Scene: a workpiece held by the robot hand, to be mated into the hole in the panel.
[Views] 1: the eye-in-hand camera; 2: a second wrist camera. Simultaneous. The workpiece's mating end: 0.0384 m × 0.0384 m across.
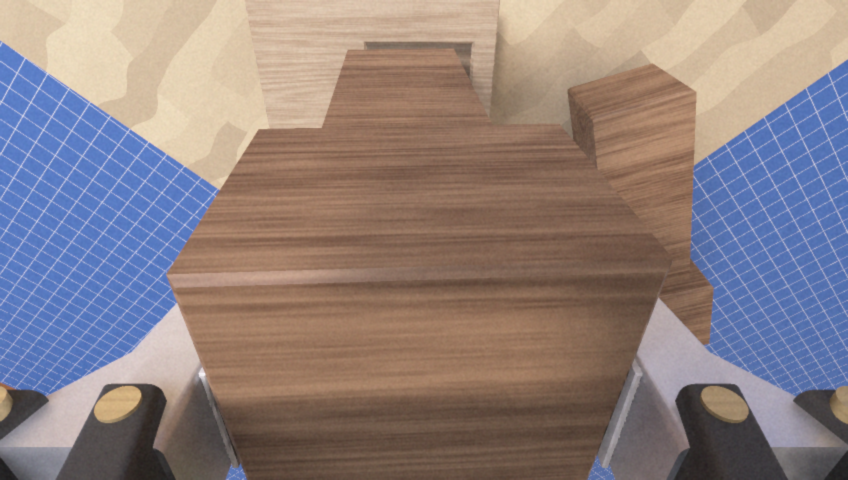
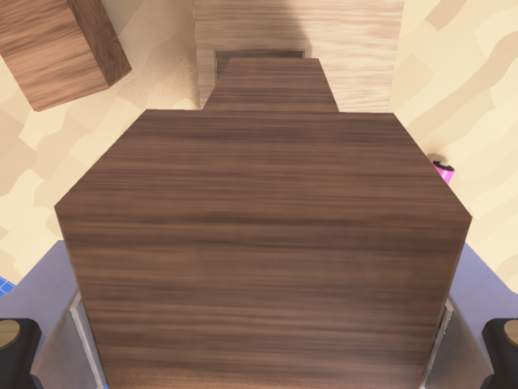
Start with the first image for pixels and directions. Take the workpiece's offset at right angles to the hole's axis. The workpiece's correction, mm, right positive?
6.8 mm
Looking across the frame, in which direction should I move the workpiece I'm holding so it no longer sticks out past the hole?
To the right.
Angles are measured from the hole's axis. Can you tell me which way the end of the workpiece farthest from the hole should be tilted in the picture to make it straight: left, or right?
Left
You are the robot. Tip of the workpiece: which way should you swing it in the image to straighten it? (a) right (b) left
a
